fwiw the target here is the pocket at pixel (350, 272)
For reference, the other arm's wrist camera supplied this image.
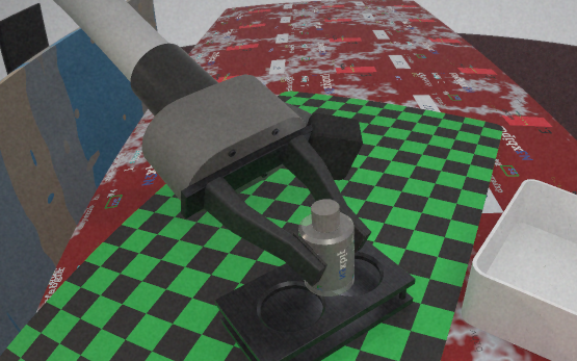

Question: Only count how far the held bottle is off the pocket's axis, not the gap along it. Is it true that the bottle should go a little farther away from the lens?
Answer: Yes

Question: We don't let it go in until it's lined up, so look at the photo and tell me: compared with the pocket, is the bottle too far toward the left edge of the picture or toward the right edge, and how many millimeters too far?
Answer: Toward the left edge, 14 mm

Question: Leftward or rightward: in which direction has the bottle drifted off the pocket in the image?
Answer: Leftward
